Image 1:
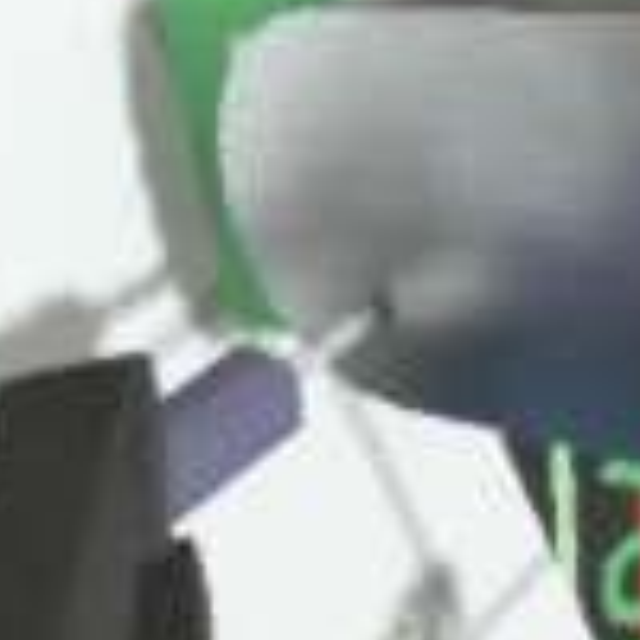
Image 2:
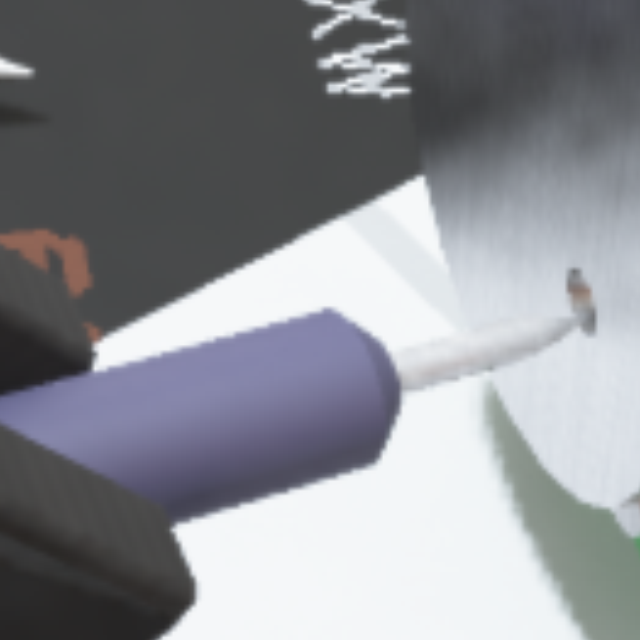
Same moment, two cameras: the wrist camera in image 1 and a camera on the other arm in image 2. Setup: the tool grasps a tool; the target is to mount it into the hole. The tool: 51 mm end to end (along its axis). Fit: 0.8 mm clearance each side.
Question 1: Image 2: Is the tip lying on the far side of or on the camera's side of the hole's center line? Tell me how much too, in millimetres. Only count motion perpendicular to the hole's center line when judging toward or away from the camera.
0.1 mm to the far side

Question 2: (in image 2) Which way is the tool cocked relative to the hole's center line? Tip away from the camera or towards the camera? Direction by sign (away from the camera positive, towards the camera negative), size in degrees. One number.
8

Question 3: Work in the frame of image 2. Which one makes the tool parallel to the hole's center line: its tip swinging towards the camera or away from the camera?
Towards

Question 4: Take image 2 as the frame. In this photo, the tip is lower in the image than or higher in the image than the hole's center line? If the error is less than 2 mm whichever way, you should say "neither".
neither

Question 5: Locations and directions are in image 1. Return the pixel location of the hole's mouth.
[379, 303]

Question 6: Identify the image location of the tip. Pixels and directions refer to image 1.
[373, 310]

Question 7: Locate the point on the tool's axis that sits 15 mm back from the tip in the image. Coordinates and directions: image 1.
[262, 392]

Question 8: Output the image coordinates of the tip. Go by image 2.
[583, 320]

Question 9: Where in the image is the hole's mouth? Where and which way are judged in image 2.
[581, 302]

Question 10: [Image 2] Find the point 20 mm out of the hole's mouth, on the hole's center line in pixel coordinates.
[245, 396]

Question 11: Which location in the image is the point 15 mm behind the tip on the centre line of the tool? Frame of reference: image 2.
[345, 388]

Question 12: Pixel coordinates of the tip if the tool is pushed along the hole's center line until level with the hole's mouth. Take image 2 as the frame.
[585, 319]

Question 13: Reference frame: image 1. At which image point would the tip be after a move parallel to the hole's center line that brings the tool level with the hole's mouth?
[375, 309]

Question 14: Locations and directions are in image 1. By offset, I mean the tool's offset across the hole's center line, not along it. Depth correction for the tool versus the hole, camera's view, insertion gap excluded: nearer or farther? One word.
nearer

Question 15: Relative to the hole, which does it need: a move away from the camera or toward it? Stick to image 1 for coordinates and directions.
toward
